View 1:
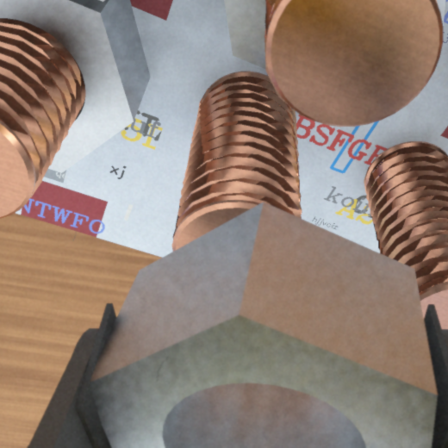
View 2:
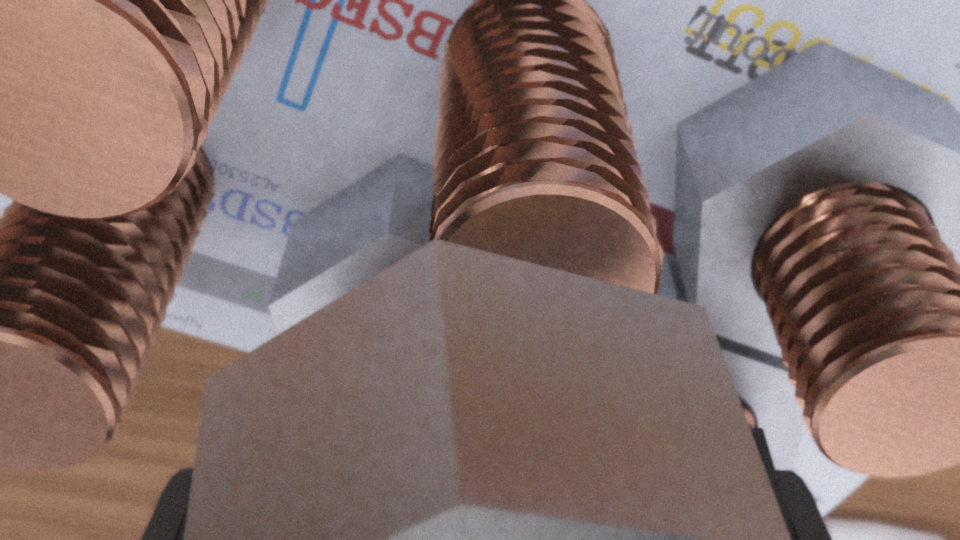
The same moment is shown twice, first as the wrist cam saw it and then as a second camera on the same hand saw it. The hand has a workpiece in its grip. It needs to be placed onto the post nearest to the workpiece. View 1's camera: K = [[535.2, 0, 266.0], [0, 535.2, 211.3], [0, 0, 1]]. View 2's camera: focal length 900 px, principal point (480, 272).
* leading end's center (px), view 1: (278, 325)
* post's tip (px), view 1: (237, 255)
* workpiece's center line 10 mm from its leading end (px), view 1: (271, 379)
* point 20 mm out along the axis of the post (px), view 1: (231, 351)
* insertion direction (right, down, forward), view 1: [0.01, -0.65, 0.76]
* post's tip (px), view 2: (544, 285)
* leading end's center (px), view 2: (470, 421)
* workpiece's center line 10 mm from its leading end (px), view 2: (482, 528)
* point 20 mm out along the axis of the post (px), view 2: (556, 445)
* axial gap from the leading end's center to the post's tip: 16 mm
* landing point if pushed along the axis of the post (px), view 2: (473, 296)
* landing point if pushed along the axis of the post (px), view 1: (277, 249)
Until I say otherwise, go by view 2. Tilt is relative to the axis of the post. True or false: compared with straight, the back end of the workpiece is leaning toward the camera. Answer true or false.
false
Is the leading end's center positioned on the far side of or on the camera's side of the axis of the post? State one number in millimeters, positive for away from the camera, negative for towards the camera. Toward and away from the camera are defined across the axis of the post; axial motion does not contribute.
1
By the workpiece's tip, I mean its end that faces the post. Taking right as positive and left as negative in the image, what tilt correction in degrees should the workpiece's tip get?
6°
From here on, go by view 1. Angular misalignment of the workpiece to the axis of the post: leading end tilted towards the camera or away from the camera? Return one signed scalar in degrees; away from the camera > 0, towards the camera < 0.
6
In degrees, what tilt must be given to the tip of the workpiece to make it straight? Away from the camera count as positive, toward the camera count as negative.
-6°
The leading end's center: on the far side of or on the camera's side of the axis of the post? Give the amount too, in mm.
2 mm to the camera's side
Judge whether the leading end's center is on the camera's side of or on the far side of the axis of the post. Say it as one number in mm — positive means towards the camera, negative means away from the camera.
2
